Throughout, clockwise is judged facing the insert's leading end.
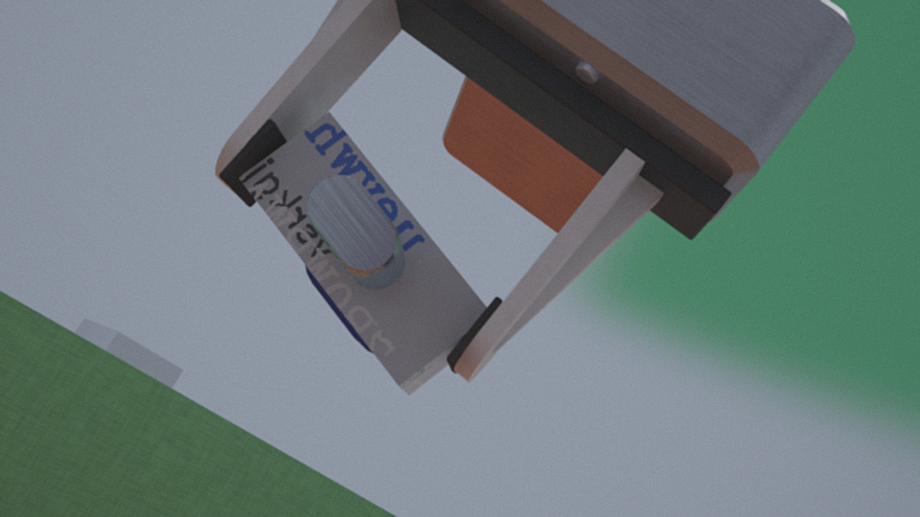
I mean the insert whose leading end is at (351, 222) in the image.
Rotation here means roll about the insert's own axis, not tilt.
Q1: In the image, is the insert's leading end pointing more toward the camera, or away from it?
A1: toward

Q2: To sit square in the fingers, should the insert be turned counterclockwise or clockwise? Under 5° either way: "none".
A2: counterclockwise
